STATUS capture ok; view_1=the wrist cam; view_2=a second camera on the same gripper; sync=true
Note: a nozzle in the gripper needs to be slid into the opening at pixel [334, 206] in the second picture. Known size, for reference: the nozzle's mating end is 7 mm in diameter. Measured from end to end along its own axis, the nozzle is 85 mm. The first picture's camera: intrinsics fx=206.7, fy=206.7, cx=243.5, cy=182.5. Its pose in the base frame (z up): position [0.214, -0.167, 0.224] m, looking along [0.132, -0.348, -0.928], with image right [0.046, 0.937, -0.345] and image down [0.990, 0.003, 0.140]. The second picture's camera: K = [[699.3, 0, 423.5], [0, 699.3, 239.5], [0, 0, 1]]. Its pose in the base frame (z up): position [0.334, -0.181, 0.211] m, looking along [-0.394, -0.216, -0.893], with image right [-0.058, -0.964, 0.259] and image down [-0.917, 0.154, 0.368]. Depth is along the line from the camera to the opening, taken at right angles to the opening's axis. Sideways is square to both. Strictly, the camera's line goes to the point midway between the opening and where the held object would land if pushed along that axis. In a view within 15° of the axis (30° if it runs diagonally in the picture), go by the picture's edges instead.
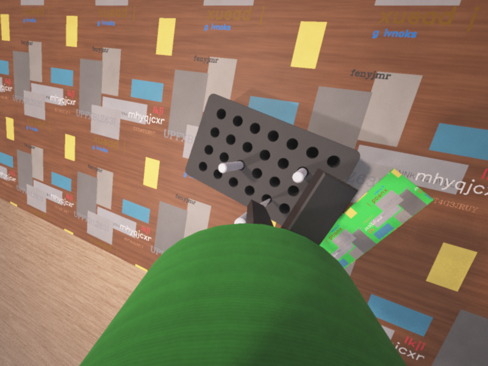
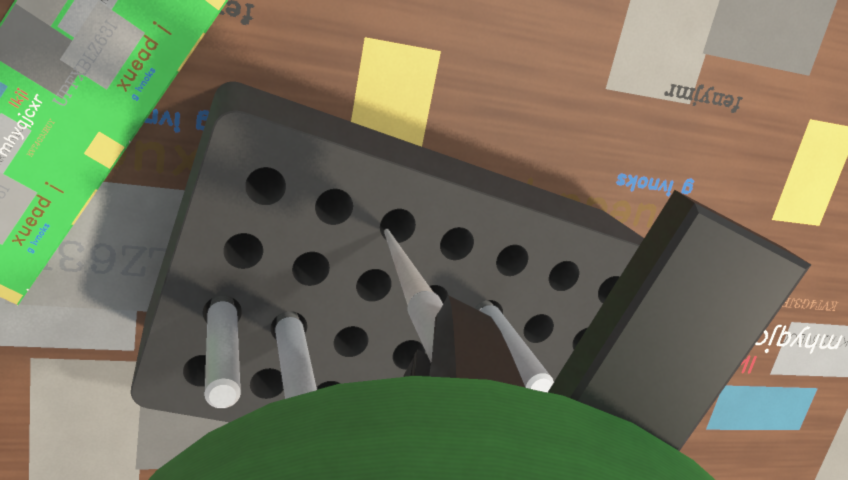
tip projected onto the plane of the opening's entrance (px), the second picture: (385, 230)
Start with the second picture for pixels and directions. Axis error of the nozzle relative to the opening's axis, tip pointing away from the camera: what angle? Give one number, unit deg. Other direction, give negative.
-1
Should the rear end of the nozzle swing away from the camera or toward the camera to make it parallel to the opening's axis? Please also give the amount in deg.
1° toward
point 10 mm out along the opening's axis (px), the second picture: (339, 219)
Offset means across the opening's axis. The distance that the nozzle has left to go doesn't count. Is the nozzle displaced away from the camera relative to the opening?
Yes
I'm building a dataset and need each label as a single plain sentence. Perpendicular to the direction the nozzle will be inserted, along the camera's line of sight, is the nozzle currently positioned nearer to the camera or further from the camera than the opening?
It is positioned further from the camera.
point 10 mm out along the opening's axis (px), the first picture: (282, 211)
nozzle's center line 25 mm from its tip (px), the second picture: (405, 269)
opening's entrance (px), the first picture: (284, 208)
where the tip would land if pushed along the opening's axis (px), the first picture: (270, 198)
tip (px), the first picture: (269, 199)
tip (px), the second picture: (386, 231)
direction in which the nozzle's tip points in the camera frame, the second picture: [-0.24, -0.40, 0.88]
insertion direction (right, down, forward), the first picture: [0.35, -0.14, 0.93]
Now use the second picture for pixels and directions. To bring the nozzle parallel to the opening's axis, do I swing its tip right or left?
left
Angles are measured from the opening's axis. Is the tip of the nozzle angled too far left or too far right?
Too far right
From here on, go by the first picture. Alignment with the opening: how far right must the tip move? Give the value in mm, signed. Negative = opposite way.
14.3
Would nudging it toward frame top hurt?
Yes
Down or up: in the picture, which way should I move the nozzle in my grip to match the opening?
down
